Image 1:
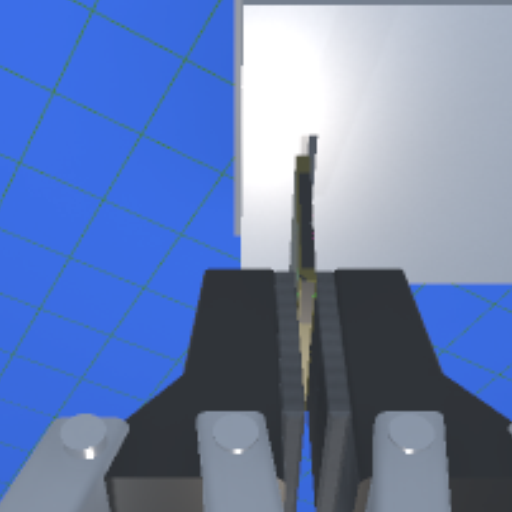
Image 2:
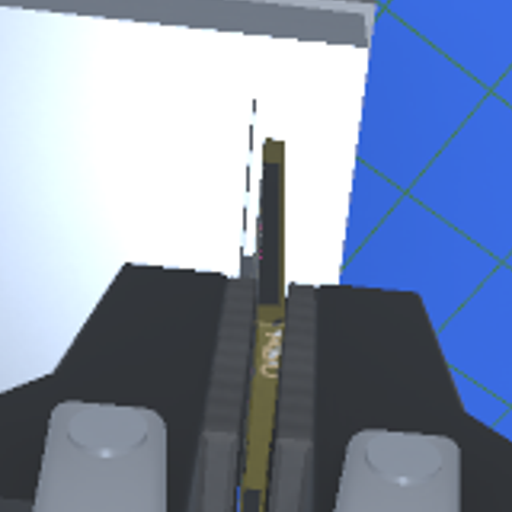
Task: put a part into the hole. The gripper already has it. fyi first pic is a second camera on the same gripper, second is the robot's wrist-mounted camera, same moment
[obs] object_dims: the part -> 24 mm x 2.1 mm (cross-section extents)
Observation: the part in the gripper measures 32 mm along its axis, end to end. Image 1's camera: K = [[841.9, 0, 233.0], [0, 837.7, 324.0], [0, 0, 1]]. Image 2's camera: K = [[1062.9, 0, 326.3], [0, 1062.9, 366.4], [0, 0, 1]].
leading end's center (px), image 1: [298, 224]
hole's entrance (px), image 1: [304, 199]
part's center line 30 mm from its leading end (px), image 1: [301, 347]
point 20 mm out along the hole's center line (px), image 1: [312, 280]
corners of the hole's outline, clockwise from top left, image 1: [301, 134], [317, 134], [307, 256], [293, 256]
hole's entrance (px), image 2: [255, 206]
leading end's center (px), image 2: [264, 240]
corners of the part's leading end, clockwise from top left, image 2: [263, 136], [284, 138], [265, 331], [246, 330]
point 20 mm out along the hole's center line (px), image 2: [243, 287]
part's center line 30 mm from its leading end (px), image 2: [259, 425]
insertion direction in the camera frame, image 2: [0.00, -0.52, 0.85]
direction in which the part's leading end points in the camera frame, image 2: [-0.03, -0.61, 0.79]
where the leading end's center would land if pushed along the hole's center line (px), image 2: [267, 212]
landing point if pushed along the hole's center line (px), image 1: [295, 195]
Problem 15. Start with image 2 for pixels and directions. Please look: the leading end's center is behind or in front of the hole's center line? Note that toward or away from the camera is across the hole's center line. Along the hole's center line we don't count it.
behind
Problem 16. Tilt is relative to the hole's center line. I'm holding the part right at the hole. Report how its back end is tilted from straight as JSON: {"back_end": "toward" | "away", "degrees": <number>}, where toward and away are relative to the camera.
{"back_end": "away", "degrees": 6}
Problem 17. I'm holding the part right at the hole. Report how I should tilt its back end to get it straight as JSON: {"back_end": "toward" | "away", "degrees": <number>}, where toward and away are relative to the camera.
{"back_end": "toward", "degrees": 6}
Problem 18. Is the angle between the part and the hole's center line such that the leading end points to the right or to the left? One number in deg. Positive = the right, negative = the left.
-3
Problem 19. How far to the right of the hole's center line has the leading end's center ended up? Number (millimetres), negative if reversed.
1.5
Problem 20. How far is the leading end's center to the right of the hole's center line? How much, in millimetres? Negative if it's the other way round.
1.5
